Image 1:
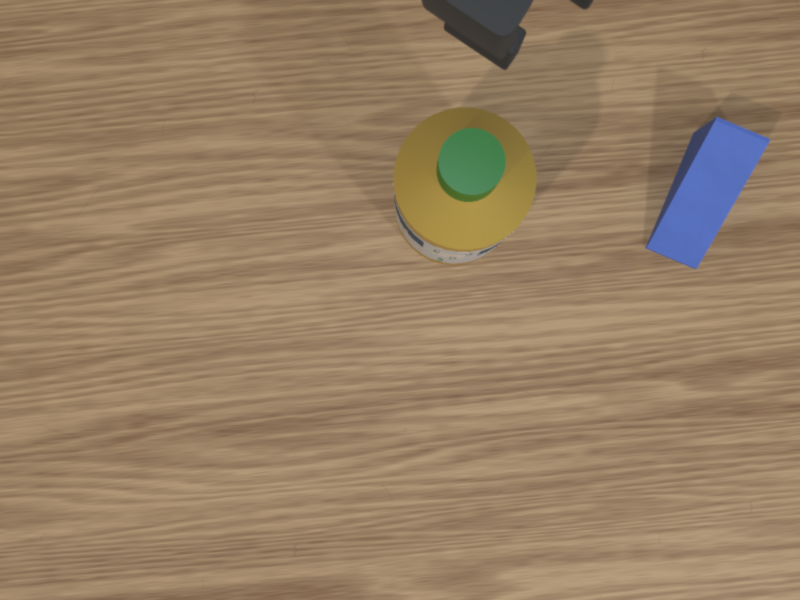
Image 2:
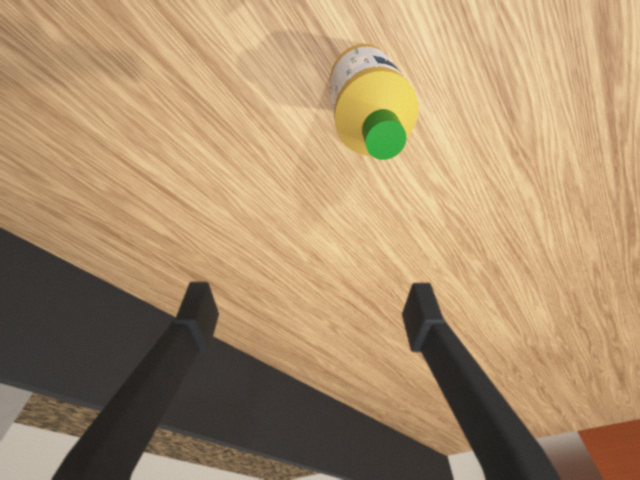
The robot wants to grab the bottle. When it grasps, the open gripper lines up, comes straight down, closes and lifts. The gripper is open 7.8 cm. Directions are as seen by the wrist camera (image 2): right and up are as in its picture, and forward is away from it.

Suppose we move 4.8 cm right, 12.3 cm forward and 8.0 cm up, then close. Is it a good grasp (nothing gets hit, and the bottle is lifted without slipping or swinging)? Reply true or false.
false

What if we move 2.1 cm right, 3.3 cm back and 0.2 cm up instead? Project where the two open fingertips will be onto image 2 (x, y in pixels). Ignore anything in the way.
(246, 311) and (504, 311)

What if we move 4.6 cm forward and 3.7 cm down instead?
(243, 348) and (382, 348)

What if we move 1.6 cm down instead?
(214, 338) and (406, 338)

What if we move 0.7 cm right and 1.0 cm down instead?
(231, 322) and (422, 322)
